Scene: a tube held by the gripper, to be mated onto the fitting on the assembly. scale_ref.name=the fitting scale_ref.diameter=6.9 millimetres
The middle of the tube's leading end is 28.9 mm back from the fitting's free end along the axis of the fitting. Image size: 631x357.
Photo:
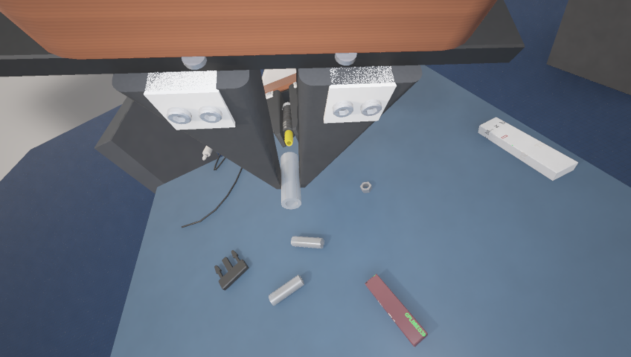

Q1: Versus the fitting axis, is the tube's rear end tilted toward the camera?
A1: no

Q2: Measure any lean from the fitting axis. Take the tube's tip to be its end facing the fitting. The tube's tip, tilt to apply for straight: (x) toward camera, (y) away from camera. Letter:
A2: y

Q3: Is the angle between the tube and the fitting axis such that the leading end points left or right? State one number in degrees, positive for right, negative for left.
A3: -0.1

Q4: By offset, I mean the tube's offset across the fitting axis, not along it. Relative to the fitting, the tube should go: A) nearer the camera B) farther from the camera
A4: B

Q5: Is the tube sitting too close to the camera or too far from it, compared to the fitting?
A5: Too close

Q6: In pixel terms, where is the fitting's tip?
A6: (289, 143)

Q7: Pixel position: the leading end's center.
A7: (289, 157)

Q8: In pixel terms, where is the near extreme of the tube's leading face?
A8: (289, 151)

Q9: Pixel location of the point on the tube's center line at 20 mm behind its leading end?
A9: (290, 179)

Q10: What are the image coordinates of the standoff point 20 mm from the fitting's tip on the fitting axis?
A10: (289, 155)

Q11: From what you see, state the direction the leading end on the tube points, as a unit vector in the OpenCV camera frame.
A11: [-0.09, -0.77, 0.63]

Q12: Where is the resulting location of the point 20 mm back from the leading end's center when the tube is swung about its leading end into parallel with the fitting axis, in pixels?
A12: (290, 173)

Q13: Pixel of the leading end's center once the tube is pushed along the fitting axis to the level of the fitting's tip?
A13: (289, 139)

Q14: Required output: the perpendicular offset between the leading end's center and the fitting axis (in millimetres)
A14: 3.1
